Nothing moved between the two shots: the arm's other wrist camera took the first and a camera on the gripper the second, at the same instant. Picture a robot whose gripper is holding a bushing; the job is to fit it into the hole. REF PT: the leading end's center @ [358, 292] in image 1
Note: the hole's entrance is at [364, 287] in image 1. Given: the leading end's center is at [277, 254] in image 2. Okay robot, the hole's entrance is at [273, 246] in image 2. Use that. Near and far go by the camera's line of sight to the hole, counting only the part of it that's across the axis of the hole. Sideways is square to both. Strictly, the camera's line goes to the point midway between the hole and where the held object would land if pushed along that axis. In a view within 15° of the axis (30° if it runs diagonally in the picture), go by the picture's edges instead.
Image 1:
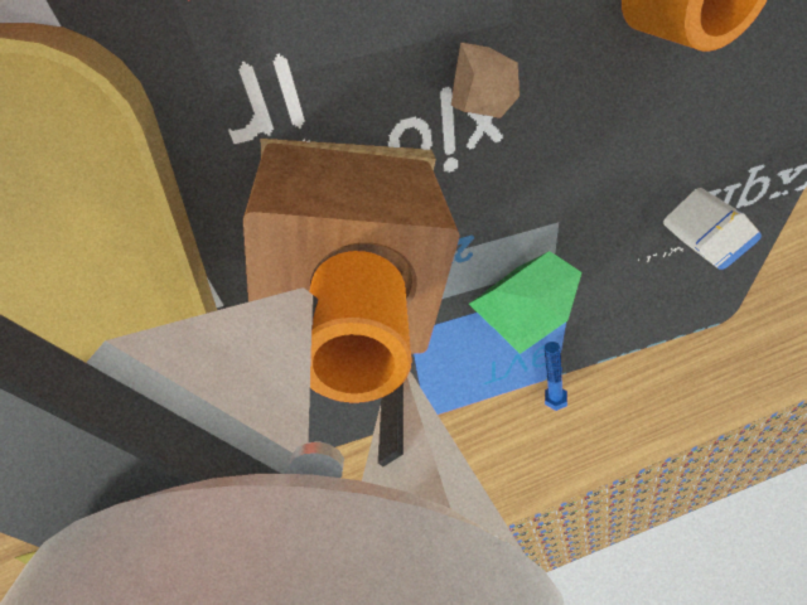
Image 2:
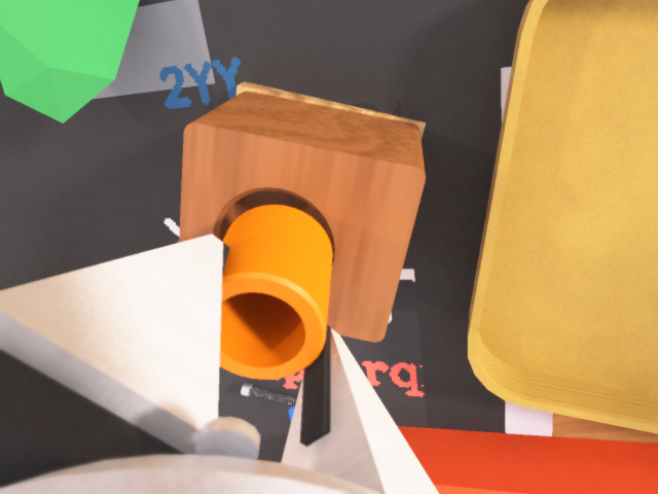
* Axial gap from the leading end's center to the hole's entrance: 2 mm

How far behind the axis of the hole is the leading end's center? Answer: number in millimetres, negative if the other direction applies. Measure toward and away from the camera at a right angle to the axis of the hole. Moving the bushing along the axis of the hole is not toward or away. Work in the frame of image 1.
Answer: -1

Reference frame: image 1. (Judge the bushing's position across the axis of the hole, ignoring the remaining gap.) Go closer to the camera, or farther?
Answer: Farther.
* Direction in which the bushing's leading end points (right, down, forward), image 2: [0.05, -0.50, 0.86]
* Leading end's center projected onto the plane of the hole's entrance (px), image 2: [280, 249]

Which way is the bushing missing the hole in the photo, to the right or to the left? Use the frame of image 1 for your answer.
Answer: It's missing it to the left.

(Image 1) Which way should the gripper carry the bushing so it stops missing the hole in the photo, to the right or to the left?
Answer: It should carry it to the right.

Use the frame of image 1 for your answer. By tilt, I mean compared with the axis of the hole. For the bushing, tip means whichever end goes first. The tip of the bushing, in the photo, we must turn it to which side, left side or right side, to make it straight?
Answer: left

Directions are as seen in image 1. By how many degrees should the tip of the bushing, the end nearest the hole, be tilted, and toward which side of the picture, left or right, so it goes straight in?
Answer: 4.4° to the left

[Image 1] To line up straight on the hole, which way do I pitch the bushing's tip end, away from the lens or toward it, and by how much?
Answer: Toward the lens, 4.6°

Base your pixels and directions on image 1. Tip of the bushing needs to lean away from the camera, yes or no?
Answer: No
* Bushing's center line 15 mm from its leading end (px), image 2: [267, 293]
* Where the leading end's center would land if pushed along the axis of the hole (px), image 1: [358, 286]
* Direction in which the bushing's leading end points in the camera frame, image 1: [-0.05, -0.59, 0.81]
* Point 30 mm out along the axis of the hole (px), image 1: [372, 375]
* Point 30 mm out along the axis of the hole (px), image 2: [235, 319]
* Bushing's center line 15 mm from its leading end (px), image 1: [356, 329]

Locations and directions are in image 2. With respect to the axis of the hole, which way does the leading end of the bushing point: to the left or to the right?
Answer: Left

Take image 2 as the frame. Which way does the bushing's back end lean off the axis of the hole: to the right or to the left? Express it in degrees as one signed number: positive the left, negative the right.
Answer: -6.0
